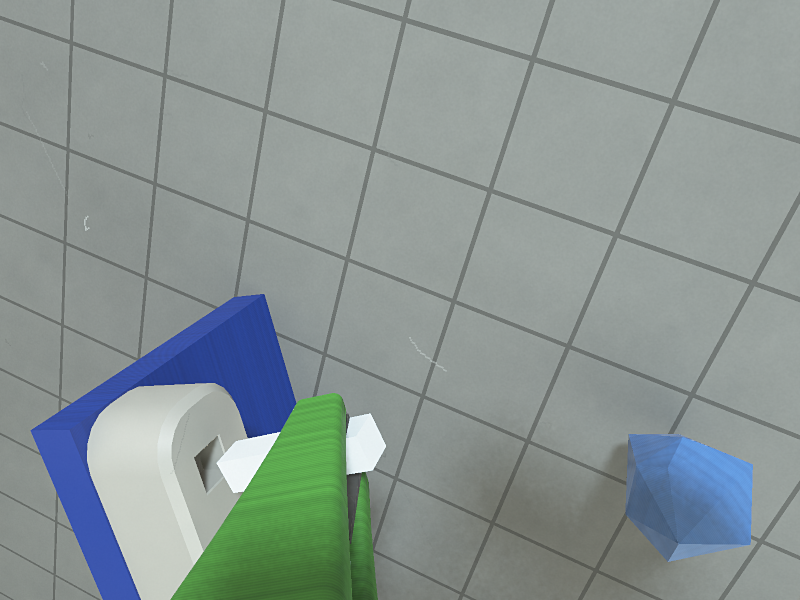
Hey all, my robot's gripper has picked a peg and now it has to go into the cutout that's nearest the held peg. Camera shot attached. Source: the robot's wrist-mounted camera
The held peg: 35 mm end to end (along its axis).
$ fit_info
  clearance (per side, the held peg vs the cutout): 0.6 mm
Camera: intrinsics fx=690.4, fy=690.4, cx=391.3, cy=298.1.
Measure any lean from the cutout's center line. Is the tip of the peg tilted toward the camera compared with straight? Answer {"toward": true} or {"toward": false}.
{"toward": false}

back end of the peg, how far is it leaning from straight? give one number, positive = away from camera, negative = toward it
-6°

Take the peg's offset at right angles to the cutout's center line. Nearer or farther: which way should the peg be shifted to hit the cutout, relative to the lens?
Farther

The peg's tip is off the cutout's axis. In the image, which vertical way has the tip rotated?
Down

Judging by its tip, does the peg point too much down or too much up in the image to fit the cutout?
down
